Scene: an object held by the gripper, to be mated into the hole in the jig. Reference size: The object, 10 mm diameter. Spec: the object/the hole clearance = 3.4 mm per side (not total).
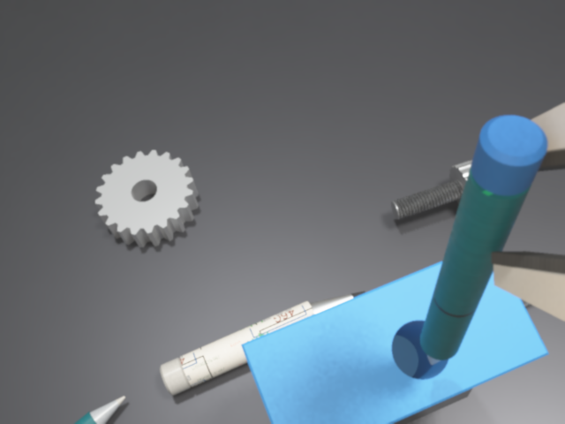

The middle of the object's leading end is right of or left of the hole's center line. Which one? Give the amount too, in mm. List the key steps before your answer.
Leading end at [431, 363], hole at [420, 349]
Gap along the axis ≈ 7.5 mm
Pushed straight in, it lands at [425, 364]
Its miss has a component of 4.3 px right
Scale that way ≈ 3.49 px/mm
Offset = 4.3 / 3.49 = 1.2 mm
Answer: 1.2 mm right

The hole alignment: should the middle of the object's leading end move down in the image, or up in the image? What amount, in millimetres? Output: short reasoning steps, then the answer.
Leading end at [431, 363], hole at [420, 349]
Gap along the axis ≈ 7.5 mm
Pushed straight in, it lands at [425, 364]
Its miss has a component of 15.1 px down in the image
Scale that way ≈ 3.58 px/mm
Offset = 15.1 / 3.58 = 4.2 mm
Answer: 4.2 mm up

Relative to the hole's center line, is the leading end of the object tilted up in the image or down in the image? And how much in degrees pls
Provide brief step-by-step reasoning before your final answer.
Leading end at [431, 363]
50 mm back along its center line: [462, 278]
If it were straight, that would be at [490, 348]
The difference has a component of 71.0 px up in the image
At about 4.91 px/mm, that's 71.0 / 4.91 = 14.5 mm
Its rear end leans asin(14.5 / 50) = 17° that way, so its leading end points down in the image
Answer: 17 degrees down

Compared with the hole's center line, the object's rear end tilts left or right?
left

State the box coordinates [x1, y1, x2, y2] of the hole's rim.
[391, 320, 449, 379]

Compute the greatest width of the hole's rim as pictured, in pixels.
61

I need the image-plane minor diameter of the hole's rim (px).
57

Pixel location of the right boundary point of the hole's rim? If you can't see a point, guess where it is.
[449, 349]

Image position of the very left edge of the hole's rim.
[391, 349]

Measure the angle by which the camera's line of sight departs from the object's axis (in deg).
22

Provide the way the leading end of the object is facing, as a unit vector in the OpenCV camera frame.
[0.06, 0.55, 0.83]
